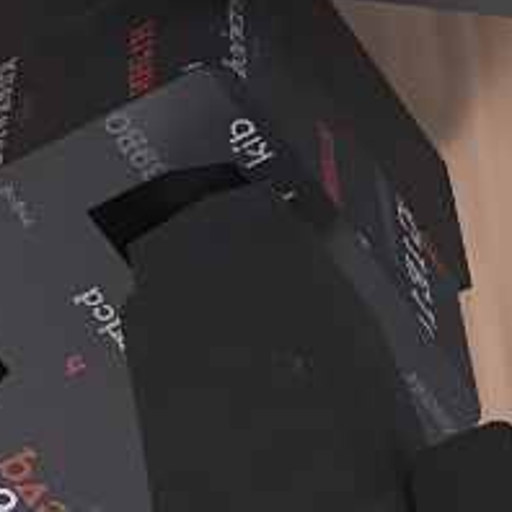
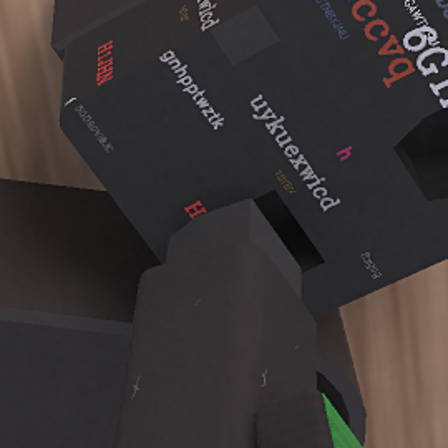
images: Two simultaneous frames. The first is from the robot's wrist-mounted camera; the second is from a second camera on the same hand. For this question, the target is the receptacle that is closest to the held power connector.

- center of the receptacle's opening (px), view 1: [194, 232]
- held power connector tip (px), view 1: [232, 256]
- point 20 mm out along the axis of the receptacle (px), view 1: [196, 407]
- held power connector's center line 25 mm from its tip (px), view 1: [290, 459]
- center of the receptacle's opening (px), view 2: [254, 247]
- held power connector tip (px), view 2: [230, 246]
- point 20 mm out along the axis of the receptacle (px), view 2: [274, 359]
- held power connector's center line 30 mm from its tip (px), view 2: [216, 445]
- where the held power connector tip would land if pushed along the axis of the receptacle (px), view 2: [229, 239]
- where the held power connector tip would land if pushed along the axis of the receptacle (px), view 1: [232, 245]
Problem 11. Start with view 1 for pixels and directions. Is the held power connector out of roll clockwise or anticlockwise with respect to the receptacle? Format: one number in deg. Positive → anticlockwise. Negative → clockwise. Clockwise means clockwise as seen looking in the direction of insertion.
-0.2
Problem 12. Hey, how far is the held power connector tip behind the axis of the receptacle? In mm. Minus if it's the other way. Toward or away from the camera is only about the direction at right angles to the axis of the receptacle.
1
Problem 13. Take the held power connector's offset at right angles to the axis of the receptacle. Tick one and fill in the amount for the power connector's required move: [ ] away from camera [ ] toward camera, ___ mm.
Toward camera, 1 mm
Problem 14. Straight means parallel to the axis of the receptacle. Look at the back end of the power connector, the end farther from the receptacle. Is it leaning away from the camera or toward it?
Toward it
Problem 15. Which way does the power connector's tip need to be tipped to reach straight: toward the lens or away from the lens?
Toward the lens, by 6.1°.
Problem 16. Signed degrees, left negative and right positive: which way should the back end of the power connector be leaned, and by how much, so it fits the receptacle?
-8.6°
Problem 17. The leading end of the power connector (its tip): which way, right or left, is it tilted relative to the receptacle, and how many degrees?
Left, 8.6°
